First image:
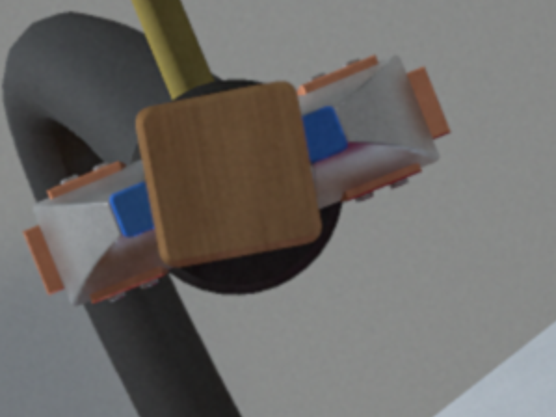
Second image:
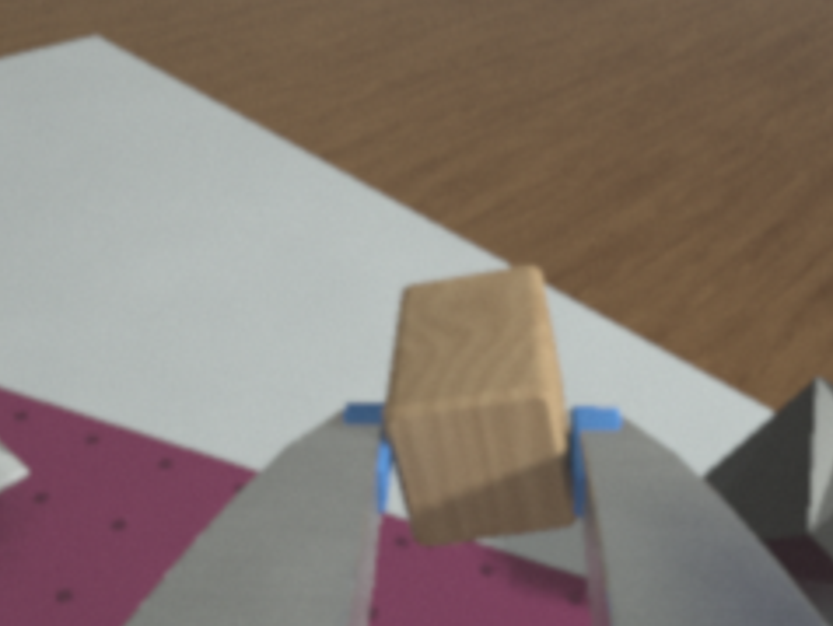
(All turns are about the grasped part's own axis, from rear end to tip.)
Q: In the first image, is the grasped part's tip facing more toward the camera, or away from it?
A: Toward
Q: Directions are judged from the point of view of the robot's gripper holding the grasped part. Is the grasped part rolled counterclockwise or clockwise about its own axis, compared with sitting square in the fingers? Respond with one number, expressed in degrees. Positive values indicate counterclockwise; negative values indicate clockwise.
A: +11
